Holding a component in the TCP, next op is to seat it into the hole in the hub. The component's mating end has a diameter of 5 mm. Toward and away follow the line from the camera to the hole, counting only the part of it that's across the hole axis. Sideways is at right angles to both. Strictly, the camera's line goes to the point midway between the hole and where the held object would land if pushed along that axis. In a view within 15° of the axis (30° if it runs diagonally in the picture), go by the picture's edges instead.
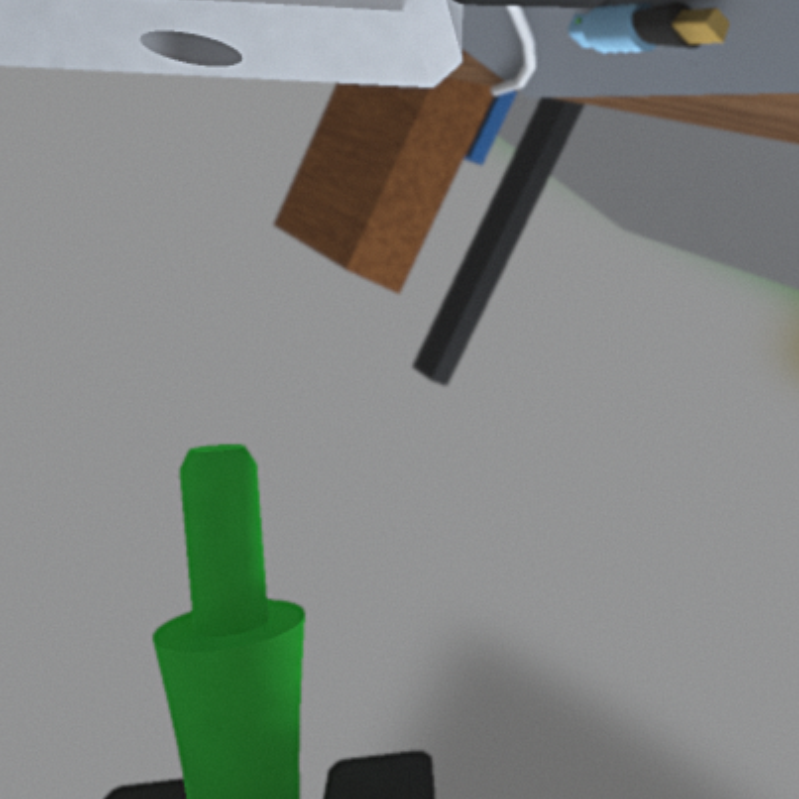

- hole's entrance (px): [192, 49]
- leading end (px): [217, 447]
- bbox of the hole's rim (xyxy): [140, 30, 242, 66]
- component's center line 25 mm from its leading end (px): [244, 772]
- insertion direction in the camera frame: [0.03, -0.99, -0.13]
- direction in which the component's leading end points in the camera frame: [-0.01, -0.99, -0.14]
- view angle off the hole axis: 72°
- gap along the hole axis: 26 mm
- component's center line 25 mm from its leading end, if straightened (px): [229, 774]
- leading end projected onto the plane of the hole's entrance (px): [203, 66]

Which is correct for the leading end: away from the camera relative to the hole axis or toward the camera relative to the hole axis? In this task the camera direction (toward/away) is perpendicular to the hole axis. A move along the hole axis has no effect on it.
away

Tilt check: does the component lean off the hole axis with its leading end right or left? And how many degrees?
left, 2°
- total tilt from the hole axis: 2°
